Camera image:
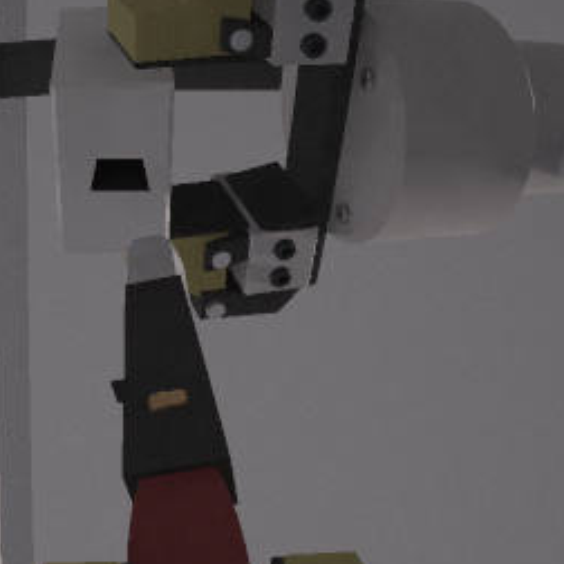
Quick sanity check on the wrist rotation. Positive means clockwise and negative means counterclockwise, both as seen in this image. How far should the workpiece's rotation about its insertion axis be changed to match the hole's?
12°
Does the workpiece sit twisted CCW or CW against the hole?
It sits twisted 12° CCW.
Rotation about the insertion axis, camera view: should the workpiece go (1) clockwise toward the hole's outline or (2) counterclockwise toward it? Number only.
1
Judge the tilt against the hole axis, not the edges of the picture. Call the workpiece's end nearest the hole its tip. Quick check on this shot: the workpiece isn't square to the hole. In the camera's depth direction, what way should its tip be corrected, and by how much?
Away from the camera, 8°
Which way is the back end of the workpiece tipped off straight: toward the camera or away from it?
The back end is tipped away from the camera.
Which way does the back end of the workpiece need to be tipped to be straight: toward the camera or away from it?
The back end needs to be tipped toward the camera.
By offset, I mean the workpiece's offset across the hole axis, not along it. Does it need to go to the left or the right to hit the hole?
left
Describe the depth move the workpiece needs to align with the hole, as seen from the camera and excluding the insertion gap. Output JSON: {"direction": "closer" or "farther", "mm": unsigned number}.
{"direction": "closer", "mm": 1.7}
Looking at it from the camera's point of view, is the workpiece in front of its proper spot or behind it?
behind
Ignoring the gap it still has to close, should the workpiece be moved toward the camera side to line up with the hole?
Yes
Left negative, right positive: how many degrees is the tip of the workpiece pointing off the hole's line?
-3°
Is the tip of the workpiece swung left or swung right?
It's swung left.
